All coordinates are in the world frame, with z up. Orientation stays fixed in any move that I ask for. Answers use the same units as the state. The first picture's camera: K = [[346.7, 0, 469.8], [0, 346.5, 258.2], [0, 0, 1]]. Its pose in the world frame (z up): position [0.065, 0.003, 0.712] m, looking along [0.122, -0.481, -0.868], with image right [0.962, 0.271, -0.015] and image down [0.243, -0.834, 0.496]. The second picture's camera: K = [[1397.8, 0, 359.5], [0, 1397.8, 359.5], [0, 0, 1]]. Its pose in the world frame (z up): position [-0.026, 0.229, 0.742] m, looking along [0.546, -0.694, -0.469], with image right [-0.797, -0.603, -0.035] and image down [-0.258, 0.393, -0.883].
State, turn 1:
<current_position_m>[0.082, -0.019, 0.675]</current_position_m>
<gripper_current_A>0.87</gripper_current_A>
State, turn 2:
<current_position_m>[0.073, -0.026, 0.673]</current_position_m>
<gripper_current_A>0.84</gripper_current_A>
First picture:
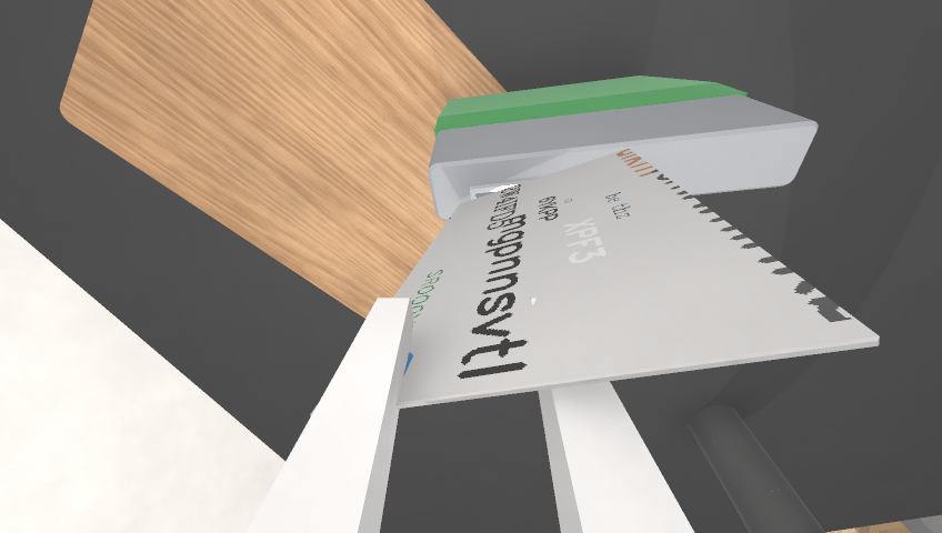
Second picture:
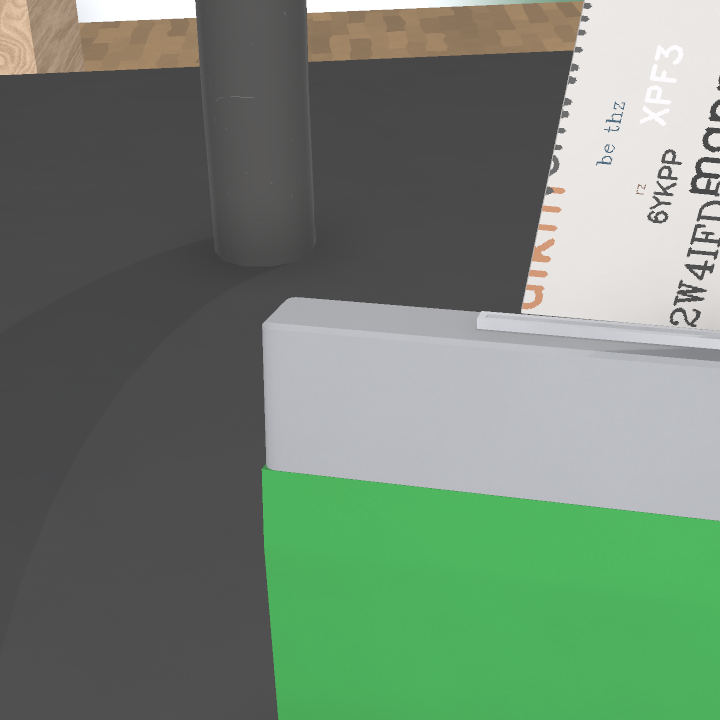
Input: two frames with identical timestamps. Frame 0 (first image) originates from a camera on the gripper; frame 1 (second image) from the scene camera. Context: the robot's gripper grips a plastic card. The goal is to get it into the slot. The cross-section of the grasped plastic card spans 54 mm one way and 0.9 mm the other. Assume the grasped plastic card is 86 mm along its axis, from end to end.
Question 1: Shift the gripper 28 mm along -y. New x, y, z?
[0.073, -0.054, 0.673]

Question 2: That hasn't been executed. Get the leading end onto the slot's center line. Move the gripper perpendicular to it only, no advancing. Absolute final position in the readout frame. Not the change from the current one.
[0.082, -0.028, 0.672]

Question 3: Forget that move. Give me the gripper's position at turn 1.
[0.082, -0.019, 0.675]
